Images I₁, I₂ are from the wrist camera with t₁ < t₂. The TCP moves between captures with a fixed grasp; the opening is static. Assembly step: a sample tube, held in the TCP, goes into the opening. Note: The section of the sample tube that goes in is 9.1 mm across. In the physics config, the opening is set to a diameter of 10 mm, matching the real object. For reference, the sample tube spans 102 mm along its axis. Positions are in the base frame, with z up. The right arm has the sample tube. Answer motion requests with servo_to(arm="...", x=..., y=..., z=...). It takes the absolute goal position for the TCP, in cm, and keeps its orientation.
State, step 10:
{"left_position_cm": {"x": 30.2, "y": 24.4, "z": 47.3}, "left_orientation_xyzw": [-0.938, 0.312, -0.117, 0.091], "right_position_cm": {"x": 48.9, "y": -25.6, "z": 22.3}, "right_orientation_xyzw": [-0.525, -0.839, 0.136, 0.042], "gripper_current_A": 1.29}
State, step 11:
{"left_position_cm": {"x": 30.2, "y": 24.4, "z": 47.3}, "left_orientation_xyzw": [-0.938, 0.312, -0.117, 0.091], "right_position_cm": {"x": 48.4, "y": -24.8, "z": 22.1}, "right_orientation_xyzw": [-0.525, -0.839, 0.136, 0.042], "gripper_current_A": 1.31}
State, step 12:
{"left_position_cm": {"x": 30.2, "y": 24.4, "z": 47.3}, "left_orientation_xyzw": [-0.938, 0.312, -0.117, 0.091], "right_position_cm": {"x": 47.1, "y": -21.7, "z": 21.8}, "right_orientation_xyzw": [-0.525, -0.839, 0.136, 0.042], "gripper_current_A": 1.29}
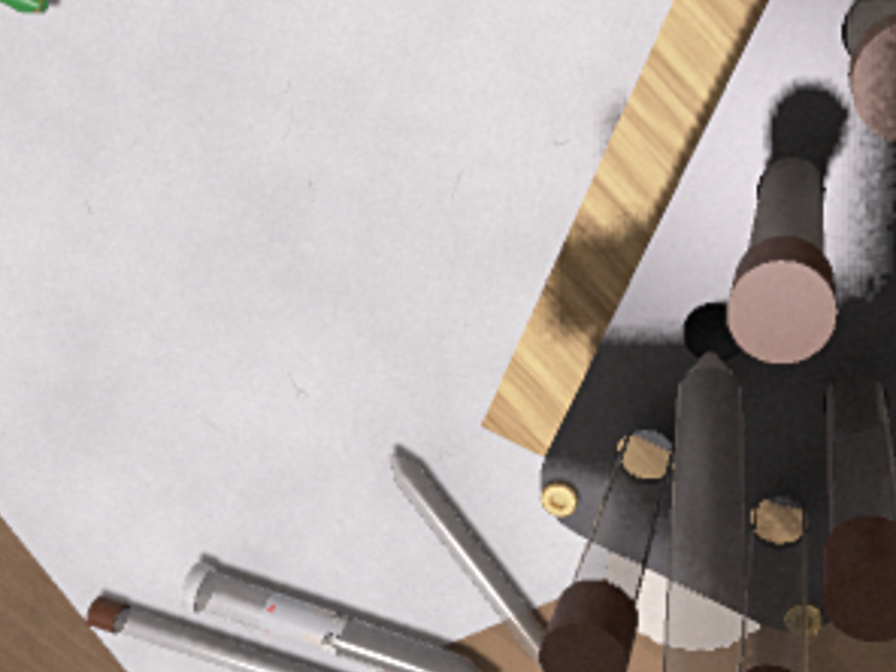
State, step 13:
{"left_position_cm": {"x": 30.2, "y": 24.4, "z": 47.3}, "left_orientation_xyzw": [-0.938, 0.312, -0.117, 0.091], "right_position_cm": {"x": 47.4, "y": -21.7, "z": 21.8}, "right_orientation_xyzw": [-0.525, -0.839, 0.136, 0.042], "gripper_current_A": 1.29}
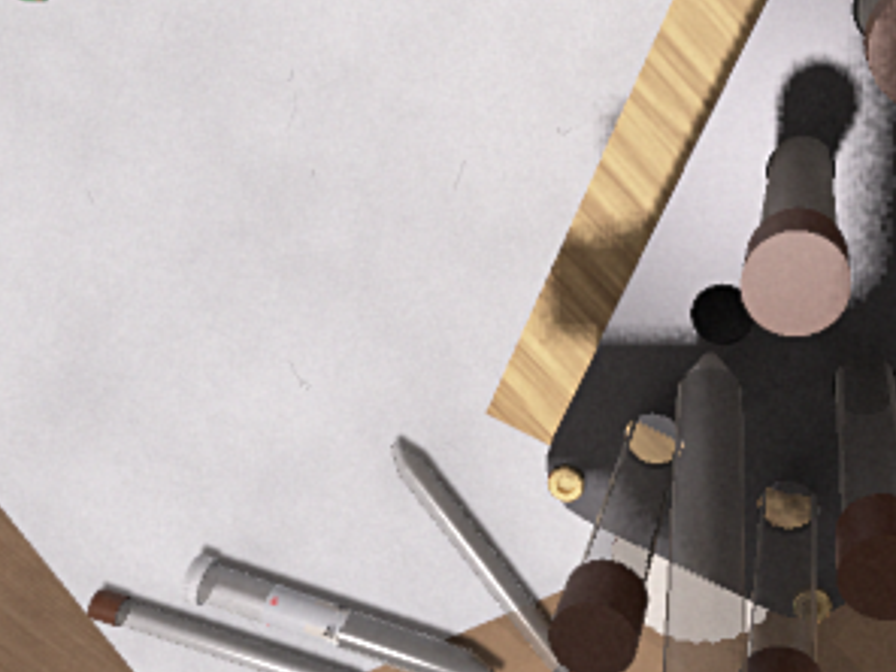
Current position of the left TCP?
{"x": 30.2, "y": 24.4, "z": 47.3}
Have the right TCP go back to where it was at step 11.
servo_to(arm="right", x=48.4, y=-24.8, z=22.1)
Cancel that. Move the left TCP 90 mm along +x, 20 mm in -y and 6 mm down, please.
servo_to(arm="left", x=39.2, y=22.4, z=46.7)
